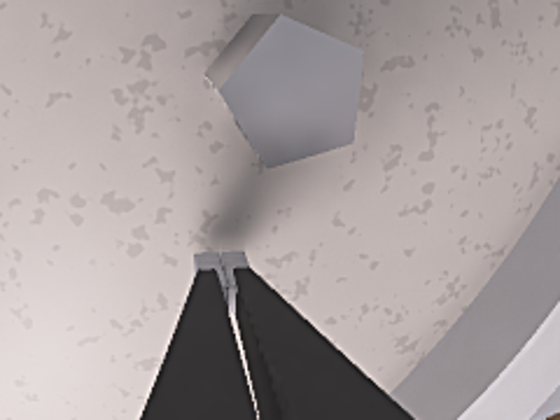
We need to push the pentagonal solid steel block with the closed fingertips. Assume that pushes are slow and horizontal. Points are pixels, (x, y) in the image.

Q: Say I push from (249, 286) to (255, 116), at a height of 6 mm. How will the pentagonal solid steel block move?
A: It slides, and turns clockwise by about 10° (seen from above).
